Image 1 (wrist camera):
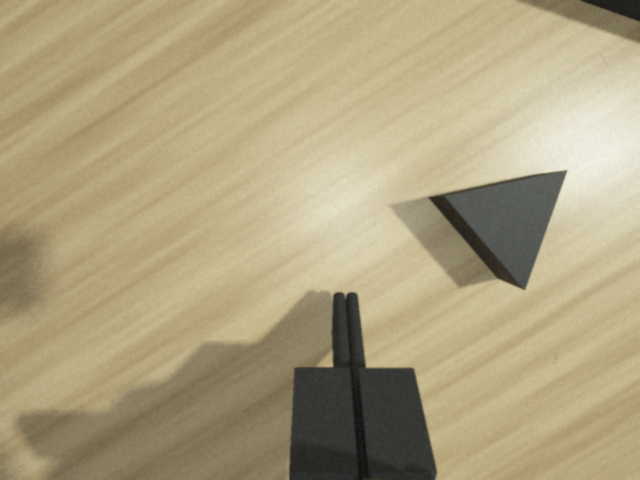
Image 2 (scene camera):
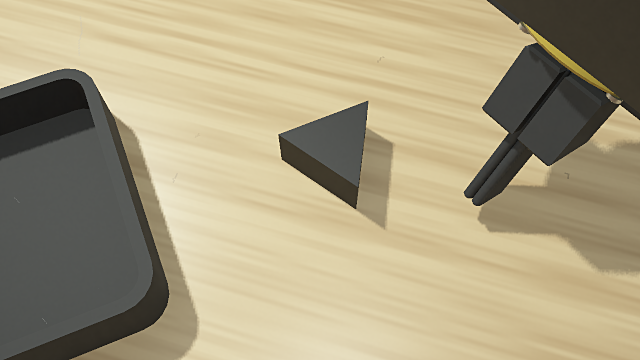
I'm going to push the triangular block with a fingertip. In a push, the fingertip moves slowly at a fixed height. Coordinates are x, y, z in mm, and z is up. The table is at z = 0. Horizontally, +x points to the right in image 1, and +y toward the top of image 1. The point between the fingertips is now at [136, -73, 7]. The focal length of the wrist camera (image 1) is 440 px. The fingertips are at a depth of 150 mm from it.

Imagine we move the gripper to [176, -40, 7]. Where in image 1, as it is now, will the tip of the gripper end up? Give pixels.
[465, 213]

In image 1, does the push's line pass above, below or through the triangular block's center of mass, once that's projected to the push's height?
Above it

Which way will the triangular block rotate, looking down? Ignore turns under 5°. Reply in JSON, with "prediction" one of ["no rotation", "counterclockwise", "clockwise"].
{"prediction": "clockwise"}

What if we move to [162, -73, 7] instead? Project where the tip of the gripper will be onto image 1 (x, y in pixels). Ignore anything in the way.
[423, 312]
